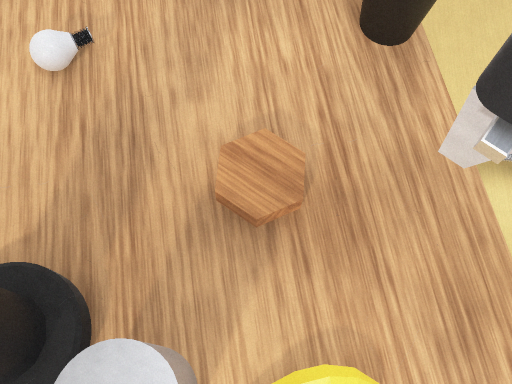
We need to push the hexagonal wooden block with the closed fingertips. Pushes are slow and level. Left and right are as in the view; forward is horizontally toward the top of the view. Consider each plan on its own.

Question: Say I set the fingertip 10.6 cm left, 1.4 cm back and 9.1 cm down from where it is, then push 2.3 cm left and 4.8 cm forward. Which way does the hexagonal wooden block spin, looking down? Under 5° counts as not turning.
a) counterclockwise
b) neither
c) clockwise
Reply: c

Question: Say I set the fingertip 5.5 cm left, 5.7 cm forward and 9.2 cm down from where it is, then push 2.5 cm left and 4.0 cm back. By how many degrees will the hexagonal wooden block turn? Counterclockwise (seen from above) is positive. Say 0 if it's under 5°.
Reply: -23

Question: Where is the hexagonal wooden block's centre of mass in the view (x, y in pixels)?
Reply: [260, 177]
